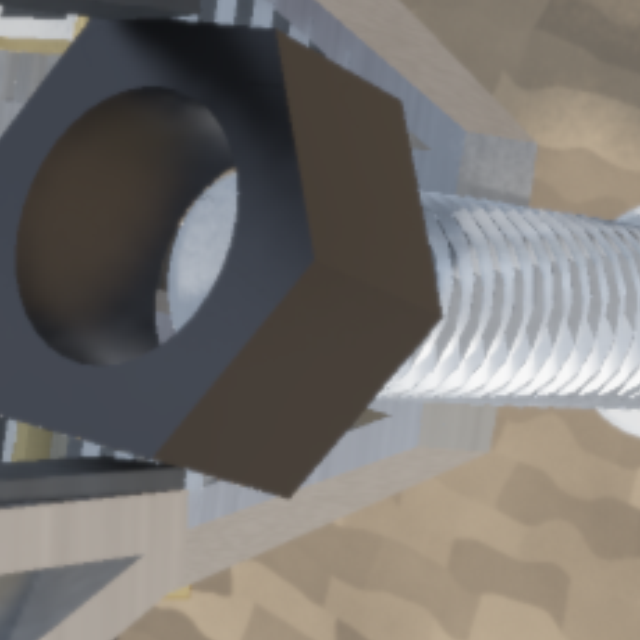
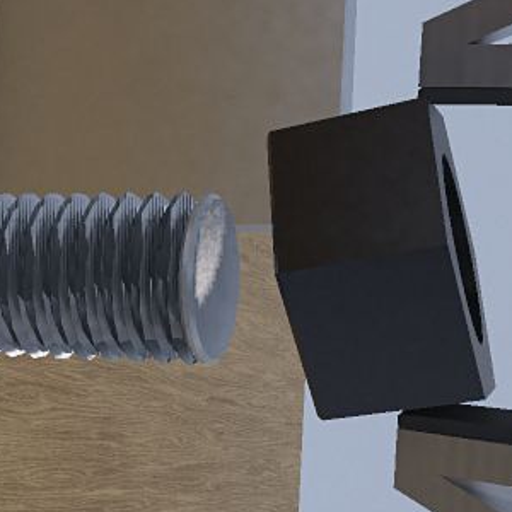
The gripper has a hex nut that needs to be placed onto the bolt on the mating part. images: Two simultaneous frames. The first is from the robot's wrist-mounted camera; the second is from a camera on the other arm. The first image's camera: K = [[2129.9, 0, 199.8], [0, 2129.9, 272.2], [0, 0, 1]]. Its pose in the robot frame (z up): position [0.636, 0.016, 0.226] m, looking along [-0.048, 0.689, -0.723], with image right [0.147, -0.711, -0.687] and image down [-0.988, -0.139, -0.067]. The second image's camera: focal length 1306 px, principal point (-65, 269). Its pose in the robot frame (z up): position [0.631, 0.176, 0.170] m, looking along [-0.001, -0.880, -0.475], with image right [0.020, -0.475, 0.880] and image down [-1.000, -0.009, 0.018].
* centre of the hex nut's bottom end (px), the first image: (259, 282)
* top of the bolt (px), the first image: (243, 279)
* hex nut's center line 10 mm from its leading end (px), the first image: (124, 225)
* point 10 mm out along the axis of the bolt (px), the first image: (102, 265)
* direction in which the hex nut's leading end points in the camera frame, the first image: [0.62, 0.25, 0.74]
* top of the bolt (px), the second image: (217, 279)
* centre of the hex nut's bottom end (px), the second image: (307, 275)
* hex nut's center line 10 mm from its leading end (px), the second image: (459, 249)
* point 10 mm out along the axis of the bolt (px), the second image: (371, 282)
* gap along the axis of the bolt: 4.7 mm
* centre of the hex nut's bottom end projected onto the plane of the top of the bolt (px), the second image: (239, 274)
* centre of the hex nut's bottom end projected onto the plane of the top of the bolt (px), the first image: (323, 288)
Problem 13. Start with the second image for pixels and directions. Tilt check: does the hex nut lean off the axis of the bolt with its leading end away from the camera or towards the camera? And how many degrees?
towards, 2°
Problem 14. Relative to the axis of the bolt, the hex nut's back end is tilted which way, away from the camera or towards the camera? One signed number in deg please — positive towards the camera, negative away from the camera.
-2
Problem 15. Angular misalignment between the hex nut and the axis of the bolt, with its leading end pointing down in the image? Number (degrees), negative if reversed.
11
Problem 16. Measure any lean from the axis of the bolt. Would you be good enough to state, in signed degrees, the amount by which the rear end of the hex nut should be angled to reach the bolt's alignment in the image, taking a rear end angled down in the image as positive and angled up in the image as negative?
+11°
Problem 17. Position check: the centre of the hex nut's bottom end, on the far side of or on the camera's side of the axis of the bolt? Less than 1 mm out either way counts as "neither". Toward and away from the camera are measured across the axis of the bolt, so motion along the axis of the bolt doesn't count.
far side
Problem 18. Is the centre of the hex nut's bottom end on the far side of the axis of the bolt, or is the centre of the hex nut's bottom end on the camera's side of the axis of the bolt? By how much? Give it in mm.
far side, 5.4 mm
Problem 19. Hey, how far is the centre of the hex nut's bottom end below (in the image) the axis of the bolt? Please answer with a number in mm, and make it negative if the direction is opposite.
-0.3
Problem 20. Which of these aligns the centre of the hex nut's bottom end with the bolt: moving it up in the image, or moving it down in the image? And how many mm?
down, 0.3 mm
